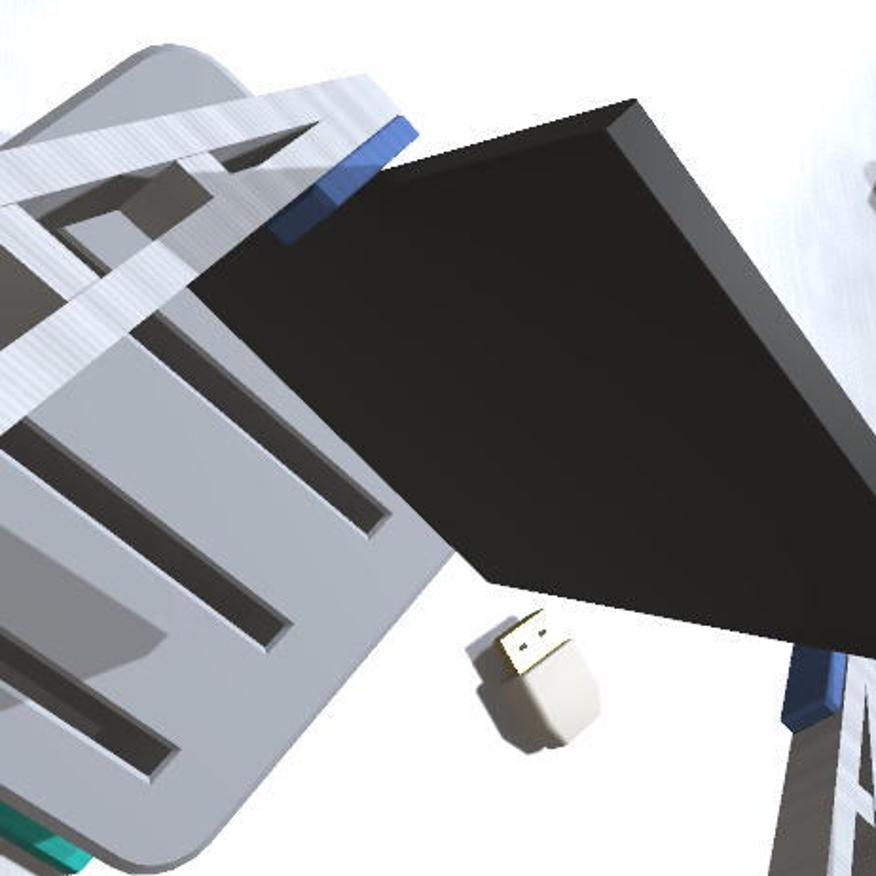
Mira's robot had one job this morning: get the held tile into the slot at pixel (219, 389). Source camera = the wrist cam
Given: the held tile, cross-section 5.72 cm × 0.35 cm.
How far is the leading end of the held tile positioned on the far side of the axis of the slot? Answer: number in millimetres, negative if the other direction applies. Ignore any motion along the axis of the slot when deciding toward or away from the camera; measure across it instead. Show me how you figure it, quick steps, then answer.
Leading end at (344, 421), slot at (219, 389)
Gap along the axis ≈ 32.0 mm
Pushed straight in, it lands at (256, 441)
Its miss has a component of 17.3 px to the far side
Scale that way ≈ 7.85 px/mm
Offset = 17.3 / 7.85 = 2.2 mm
So: 2.2
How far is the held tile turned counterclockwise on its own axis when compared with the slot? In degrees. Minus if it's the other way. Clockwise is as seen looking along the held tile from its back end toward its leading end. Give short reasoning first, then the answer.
Across its leading end, its midline runs from (333, 431) to (354, 411)
Matched to the slot, that would run from (333, 432) to (354, 411)
So it's rolled about 2° clockwise
So: -2
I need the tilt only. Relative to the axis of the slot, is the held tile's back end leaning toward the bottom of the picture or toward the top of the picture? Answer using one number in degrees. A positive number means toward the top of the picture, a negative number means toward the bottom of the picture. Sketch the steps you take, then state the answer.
Leading end at (344, 421)
50 mm back along its center line: (557, 427)
If it were straight, that would be at (546, 377)
The difference has a component of 51.4 px toward the bottom of the picture
At about 10.42 px/mm, that's 51.4 / 10.42 = 4.9 mm
Its back end leans asin(4.9 / 50) = 6° that way, so its leading end points toward the top of the picture
So: -6
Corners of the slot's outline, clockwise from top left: (21, 241), (48, 221), (386, 514), (368, 534)
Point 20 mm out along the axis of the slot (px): (269, 373)
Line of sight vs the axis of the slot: 17°
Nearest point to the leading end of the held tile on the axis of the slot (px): (304, 362)
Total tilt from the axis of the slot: 6°
